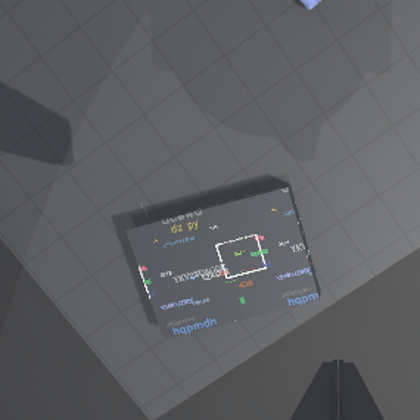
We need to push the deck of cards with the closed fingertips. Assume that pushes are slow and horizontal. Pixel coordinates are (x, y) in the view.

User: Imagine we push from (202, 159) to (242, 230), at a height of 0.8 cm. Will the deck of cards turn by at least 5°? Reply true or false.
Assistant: true
